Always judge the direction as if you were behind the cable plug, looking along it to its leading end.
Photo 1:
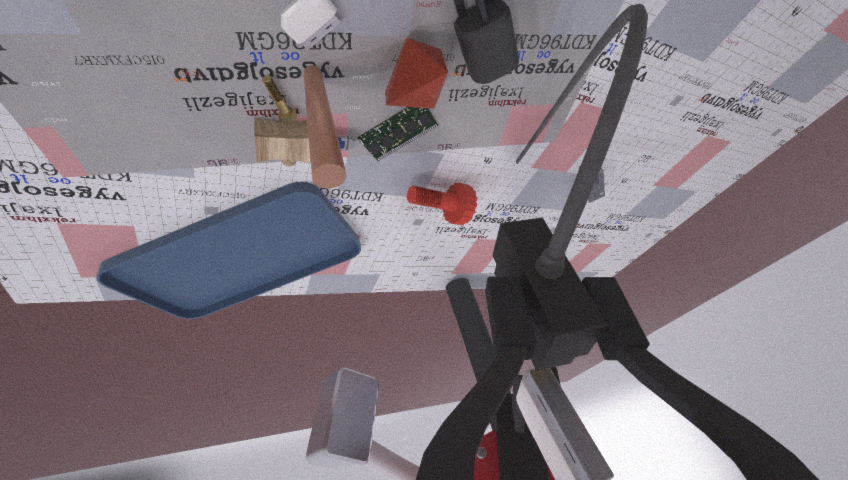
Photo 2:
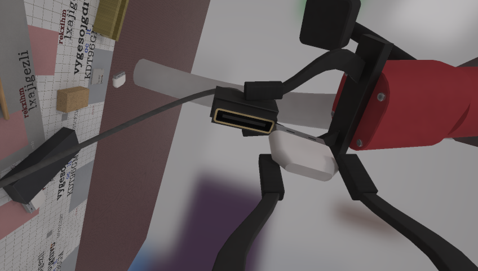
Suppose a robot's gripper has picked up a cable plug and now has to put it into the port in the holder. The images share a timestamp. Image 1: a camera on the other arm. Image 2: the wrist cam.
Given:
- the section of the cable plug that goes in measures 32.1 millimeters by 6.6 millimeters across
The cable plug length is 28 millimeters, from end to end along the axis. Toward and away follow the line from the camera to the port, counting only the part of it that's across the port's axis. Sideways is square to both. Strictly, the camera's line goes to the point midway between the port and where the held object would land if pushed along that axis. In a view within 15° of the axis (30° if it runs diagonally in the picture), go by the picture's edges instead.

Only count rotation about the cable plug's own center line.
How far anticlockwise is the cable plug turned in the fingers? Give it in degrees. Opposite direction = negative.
-21

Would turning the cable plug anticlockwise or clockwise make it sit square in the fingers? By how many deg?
Anticlockwise, 21°
